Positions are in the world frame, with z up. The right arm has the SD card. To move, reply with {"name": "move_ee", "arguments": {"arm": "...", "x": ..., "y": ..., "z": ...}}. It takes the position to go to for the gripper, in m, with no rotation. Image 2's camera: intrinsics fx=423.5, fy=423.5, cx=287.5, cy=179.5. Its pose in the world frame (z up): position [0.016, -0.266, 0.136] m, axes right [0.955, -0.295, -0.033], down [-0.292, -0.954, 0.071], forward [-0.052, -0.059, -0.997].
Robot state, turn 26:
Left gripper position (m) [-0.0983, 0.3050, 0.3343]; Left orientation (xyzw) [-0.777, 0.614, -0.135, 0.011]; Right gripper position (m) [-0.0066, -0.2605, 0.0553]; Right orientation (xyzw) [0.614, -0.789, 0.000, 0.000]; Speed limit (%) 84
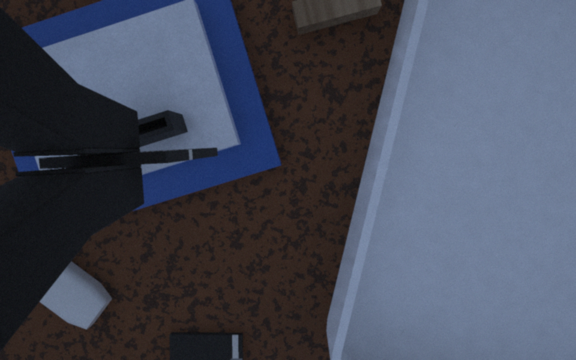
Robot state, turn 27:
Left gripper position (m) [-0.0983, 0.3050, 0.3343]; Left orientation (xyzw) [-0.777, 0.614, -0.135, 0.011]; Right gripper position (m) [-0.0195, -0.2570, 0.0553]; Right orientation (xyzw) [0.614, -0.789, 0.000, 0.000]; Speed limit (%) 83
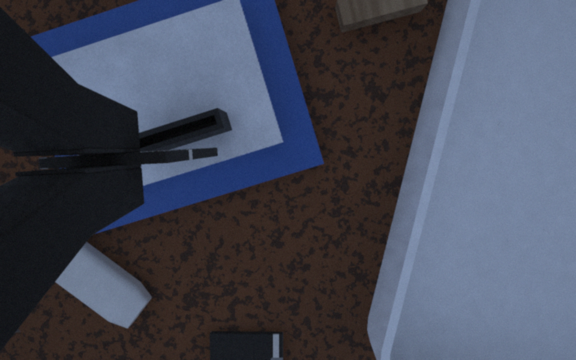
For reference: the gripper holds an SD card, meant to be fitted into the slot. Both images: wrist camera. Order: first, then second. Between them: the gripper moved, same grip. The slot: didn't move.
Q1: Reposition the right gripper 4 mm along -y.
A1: {"name": "move_ee", "arguments": {"arm": "right", "x": -0.0195, "y": -0.2610, "z": 0.0553}}
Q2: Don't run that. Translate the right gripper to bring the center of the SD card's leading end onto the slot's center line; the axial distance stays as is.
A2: {"name": "move_ee", "arguments": {"arm": "right", "x": -0.0197, "y": -0.2512, "z": 0.0553}}
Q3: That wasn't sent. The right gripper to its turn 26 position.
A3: {"name": "move_ee", "arguments": {"arm": "right", "x": -0.0066, "y": -0.2605, "z": 0.0553}}
